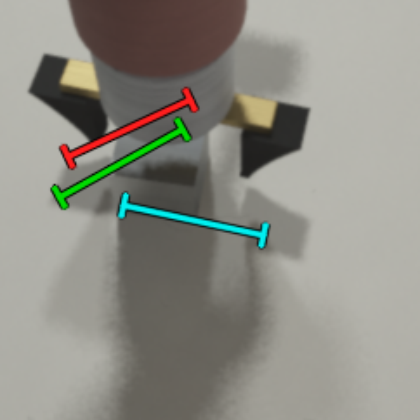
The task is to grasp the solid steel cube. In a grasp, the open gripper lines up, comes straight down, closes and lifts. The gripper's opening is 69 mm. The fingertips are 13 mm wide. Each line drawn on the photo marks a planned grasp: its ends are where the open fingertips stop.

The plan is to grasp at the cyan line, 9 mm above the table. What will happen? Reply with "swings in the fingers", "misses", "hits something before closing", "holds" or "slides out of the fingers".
hits something before closing
